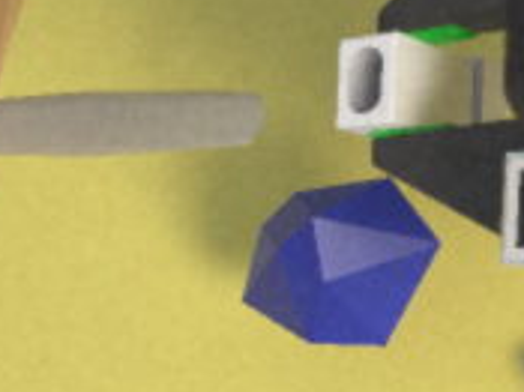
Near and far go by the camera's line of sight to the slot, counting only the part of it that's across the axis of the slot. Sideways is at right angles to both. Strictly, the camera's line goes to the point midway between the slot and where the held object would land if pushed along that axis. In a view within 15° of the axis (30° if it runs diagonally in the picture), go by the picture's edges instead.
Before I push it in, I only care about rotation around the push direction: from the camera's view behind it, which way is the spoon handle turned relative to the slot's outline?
Clockwise
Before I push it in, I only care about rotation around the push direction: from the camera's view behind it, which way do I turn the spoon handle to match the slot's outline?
Counterclockwise
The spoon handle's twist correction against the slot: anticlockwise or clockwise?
The twist correction is anticlockwise.
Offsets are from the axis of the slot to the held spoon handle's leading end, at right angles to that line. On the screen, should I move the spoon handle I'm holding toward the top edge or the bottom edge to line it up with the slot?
top
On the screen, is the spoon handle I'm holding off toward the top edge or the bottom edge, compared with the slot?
bottom
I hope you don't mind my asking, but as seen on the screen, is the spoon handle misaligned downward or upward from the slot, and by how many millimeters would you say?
Downward, 10.6 mm
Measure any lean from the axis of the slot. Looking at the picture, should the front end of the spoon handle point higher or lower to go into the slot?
lower
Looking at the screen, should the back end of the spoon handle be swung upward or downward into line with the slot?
upward
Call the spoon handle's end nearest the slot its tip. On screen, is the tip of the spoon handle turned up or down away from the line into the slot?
up
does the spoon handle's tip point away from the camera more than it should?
yes
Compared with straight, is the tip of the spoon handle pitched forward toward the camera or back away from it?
The tip is pitched back away from the camera.
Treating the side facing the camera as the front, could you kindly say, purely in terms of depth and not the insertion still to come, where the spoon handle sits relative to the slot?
Behind it
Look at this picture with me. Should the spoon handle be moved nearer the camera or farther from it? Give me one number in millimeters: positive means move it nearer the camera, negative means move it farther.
+4.1 mm
